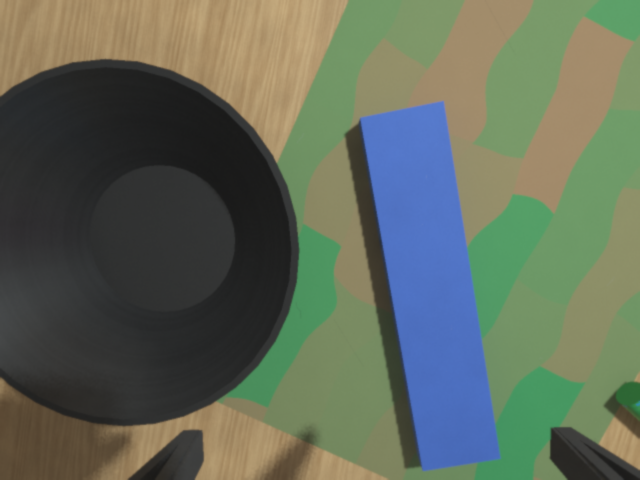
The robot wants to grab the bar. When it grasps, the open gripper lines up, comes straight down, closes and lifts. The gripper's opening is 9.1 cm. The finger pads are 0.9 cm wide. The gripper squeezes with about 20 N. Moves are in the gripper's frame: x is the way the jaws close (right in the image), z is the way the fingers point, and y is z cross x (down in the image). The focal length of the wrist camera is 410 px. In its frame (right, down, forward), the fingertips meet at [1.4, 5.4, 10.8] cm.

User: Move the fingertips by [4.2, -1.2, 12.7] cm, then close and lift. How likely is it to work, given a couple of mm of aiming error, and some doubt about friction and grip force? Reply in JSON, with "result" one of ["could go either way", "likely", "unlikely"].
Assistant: {"result": "likely"}

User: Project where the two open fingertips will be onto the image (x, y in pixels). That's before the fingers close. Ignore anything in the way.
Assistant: [344, 292] and [506, 289]
